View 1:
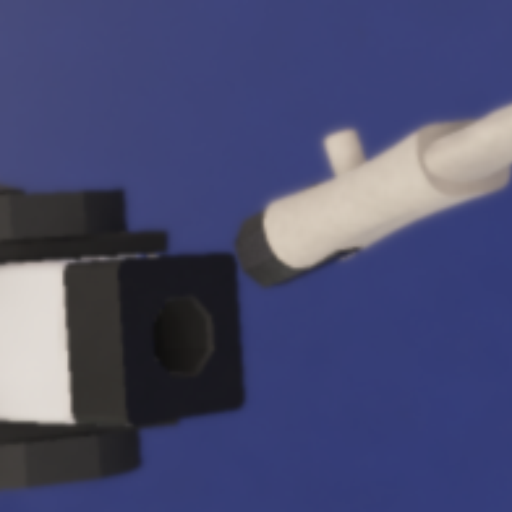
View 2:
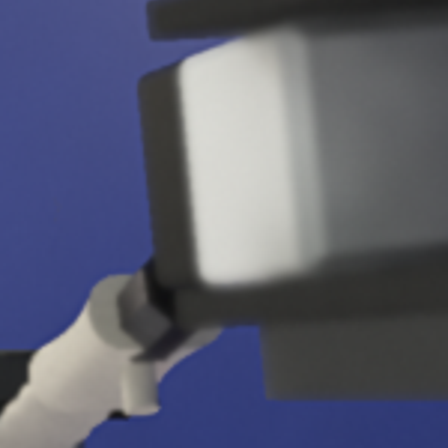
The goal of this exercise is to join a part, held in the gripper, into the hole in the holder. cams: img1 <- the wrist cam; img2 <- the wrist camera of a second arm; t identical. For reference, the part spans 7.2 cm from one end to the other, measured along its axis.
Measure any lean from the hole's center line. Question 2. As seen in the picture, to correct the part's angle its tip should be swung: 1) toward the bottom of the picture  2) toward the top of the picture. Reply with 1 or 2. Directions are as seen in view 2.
1
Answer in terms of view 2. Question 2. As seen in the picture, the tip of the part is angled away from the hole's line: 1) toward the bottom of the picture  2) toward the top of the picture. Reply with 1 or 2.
2
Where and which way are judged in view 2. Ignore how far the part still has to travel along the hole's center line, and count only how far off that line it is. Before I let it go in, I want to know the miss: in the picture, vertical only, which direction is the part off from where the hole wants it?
Down
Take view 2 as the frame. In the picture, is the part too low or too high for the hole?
It's too low in the picture.
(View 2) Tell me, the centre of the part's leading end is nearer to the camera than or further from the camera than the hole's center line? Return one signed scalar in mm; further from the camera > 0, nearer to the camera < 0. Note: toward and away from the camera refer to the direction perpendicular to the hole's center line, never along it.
-1
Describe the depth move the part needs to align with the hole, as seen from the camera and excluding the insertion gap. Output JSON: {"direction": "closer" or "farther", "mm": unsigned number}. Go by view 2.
{"direction": "farther", "mm": 1}
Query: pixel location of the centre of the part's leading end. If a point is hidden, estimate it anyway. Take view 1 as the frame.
(261, 253)
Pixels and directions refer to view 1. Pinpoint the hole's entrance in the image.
(183, 336)
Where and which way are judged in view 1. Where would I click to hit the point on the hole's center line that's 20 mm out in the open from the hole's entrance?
(366, 336)
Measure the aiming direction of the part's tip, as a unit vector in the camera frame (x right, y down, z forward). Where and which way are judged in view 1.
[-0.64, 0.33, 0.70]
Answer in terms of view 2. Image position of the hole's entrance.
(248, 171)
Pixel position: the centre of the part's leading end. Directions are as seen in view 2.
(182, 284)
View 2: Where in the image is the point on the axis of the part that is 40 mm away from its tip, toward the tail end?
(32, 437)
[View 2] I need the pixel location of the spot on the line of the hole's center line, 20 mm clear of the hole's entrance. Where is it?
(145, 193)
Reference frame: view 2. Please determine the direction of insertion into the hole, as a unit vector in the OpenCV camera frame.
[0.20, 0.01, -0.98]
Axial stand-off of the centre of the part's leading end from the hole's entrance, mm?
11 mm
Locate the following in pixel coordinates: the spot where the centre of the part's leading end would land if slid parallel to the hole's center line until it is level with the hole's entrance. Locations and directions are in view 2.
(241, 279)
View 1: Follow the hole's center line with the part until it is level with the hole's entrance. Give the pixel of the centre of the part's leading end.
(167, 257)
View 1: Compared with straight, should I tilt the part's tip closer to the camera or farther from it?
Closer to the camera.
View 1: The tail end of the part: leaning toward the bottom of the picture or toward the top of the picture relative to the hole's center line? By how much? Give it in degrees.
Up, 16 degrees
